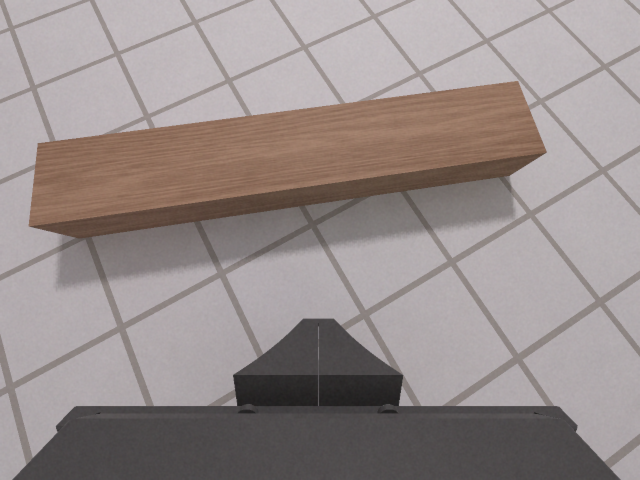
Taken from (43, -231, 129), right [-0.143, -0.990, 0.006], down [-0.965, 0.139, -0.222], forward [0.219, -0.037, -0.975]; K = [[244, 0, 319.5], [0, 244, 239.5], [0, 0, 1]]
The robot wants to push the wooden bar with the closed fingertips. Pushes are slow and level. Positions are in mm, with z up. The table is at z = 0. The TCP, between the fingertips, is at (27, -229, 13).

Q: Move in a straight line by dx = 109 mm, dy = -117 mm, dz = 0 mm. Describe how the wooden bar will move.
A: It slides, and turns counterclockwise by about 15° (seen from above).

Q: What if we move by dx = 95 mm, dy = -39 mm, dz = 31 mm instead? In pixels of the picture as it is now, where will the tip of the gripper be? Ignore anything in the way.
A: (378, 89)

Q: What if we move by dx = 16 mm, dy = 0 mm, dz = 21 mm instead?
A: (312, 297)
